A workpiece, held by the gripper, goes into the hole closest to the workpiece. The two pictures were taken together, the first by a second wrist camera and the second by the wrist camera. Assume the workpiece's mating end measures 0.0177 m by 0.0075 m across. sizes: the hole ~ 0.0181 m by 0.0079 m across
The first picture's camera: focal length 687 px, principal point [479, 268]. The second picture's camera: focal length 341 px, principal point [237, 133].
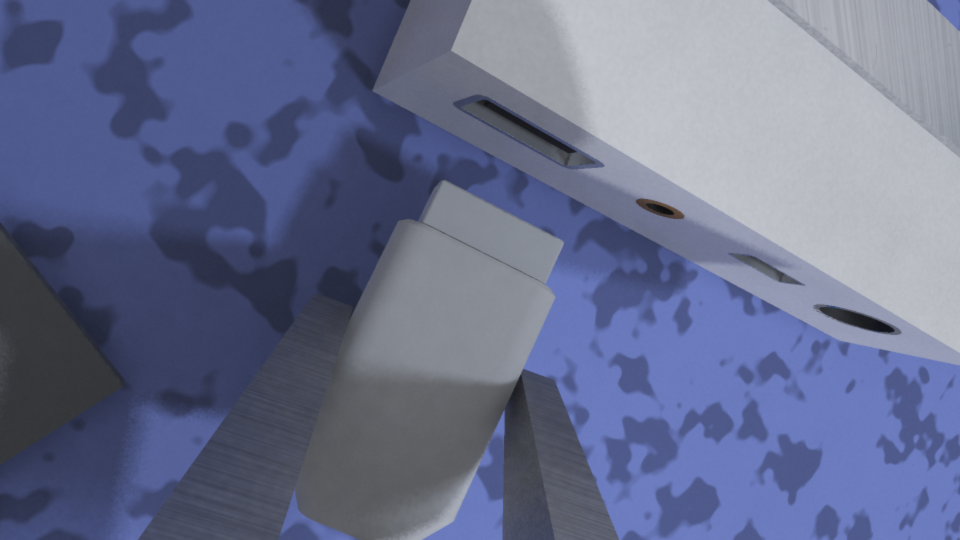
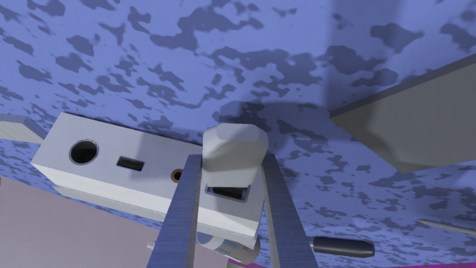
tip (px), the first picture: [498, 213]
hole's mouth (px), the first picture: [529, 134]
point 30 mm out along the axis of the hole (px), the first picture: [444, 347]
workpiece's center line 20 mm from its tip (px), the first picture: [432, 353]
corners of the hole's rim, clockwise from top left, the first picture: [459, 106], [485, 98], [598, 163], [566, 165]
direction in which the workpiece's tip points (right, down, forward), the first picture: [0.42, -0.90, 0.11]
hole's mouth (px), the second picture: [227, 188]
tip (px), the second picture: [227, 179]
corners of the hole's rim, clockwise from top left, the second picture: [211, 176], [248, 185], [244, 201], [206, 191]
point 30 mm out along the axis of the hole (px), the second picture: [228, 161]
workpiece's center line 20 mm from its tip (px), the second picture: [231, 160]
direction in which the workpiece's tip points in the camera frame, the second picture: [-0.10, 0.47, 0.88]
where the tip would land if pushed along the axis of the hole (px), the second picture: [227, 188]
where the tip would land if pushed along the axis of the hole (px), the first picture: [529, 135]
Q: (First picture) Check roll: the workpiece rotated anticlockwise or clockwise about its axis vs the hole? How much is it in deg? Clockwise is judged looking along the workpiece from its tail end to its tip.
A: anticlockwise, 15.1 deg
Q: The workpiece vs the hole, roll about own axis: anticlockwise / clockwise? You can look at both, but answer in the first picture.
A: anticlockwise
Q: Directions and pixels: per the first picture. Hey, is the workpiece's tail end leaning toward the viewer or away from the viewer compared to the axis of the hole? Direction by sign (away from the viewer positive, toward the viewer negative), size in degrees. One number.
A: -1.9
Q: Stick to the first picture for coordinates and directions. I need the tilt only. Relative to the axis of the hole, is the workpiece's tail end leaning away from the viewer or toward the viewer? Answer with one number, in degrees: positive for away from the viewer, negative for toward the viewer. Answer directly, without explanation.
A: -1.9
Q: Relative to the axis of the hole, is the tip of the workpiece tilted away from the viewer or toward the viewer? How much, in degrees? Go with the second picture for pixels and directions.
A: away, 1.2 deg
